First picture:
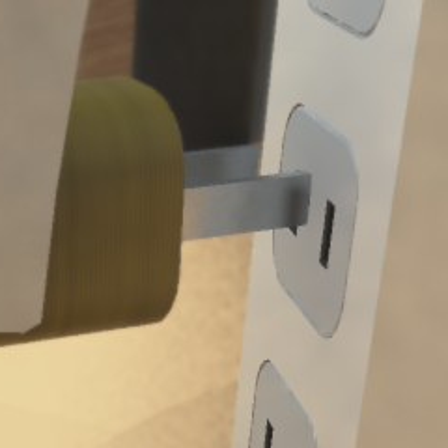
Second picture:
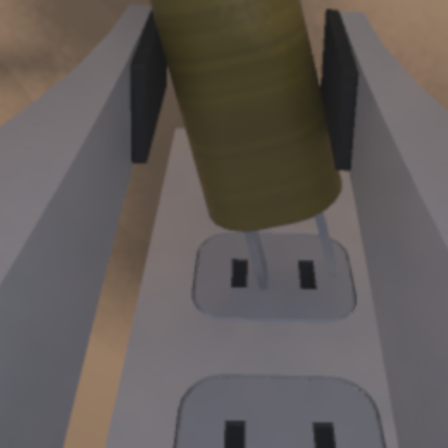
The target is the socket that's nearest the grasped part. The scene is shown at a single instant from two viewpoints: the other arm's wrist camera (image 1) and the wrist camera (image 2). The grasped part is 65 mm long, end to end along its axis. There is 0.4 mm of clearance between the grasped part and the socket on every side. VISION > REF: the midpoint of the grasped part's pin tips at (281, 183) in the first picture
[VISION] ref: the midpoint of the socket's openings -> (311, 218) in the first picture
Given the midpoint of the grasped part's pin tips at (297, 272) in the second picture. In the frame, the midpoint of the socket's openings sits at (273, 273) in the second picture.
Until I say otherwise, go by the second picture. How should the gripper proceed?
Swing the grasped part's tail end 14° right, pivoting on its tip. Move the grasped part 4.6 mm left and 2.9 mm away from the camera. Then push it straight in.
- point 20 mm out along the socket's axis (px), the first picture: (149, 220)
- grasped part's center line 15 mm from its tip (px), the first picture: (171, 197)
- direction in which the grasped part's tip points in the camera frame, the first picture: [0.95, -0.16, 0.28]
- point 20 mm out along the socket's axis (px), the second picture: (275, 179)
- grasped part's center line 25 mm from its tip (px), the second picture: (267, 150)
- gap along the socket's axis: 2.8 mm
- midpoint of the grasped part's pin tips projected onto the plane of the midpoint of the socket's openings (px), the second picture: (297, 285)
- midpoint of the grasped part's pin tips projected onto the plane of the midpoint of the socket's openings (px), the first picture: (303, 183)
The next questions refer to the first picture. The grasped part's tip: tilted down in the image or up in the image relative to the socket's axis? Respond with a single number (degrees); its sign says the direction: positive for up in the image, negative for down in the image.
6
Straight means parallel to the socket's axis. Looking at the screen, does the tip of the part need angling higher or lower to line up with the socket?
Lower
